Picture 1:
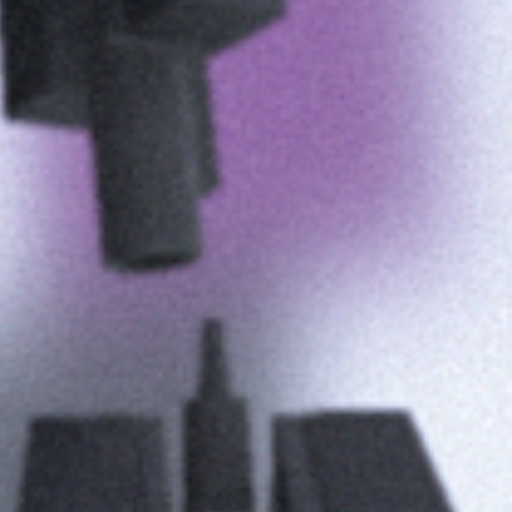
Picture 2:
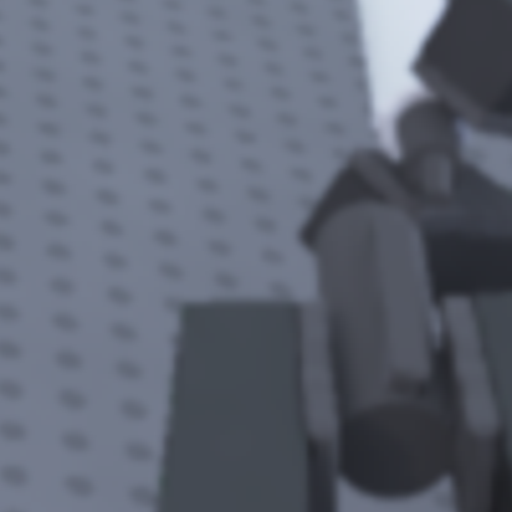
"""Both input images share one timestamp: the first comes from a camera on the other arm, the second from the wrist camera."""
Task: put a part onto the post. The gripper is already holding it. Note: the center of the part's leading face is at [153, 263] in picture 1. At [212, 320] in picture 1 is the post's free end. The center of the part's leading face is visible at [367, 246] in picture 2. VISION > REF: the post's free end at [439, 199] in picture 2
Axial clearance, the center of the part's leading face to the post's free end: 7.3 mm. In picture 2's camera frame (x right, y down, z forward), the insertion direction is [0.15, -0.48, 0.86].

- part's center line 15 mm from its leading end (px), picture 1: [138, 111]
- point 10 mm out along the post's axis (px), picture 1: [208, 215]
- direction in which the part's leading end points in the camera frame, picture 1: [0.07, 0.99, -0.16]
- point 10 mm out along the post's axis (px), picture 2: [448, 242]
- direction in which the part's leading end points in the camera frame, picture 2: [0.12, -0.56, 0.82]
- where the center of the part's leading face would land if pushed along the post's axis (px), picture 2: [363, 215]
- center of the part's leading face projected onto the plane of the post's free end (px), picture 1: [155, 337]
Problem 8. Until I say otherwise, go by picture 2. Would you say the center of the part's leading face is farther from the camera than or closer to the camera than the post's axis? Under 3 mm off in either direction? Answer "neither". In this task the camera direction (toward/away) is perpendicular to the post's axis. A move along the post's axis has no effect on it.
neither
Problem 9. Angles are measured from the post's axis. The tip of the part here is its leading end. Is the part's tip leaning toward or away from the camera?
It's leaning toward the camera.
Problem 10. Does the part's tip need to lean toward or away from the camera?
It needs to lean away from the camera.
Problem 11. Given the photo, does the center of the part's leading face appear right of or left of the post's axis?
left
